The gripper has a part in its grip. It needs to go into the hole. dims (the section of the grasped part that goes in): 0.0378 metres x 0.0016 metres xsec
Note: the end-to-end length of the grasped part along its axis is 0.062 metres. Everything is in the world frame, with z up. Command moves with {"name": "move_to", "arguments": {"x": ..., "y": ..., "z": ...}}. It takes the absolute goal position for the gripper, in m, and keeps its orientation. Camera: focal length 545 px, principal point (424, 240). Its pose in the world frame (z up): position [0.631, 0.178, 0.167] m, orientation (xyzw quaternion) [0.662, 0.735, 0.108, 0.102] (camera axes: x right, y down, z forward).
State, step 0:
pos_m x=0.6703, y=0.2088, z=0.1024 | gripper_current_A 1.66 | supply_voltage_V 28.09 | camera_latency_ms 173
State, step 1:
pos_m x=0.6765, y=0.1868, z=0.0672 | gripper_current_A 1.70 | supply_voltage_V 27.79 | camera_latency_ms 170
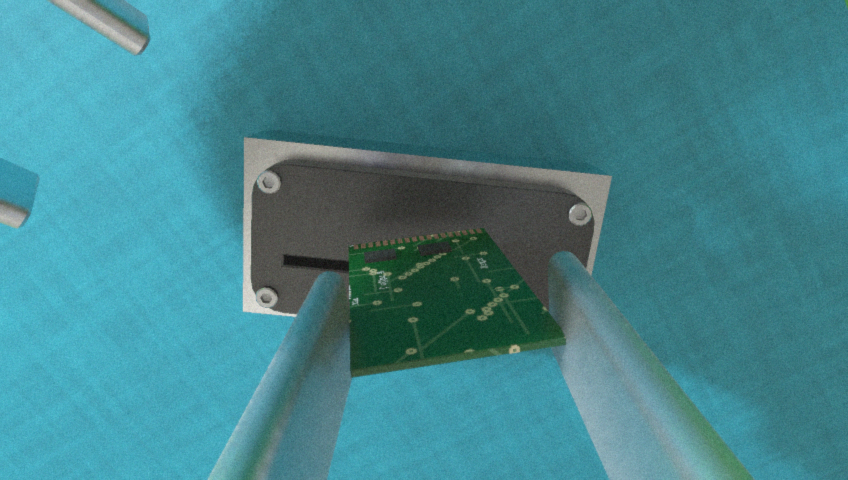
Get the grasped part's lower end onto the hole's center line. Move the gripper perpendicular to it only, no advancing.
{"name": "move_to", "arguments": {"x": 0.6905, "y": 0.1672, "z": 0.0672}}

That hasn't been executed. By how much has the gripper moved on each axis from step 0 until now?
x=0.0062, y=-0.0220, z=-0.0352

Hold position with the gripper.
{"name": "move_to", "arguments": {"x": 0.6765, "y": 0.1868, "z": 0.0672}}
